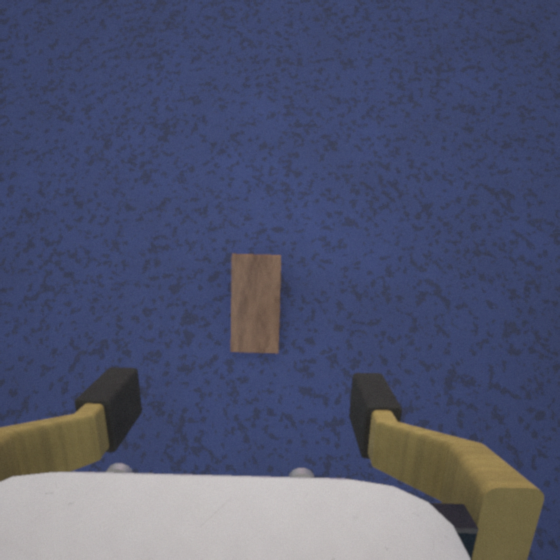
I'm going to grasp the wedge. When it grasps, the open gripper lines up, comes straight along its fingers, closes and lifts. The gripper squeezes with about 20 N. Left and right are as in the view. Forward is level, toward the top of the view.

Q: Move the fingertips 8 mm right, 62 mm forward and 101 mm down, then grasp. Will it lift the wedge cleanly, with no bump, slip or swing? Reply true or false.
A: true

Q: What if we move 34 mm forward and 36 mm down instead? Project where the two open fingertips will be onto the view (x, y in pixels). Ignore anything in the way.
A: (180, 314) and (330, 317)
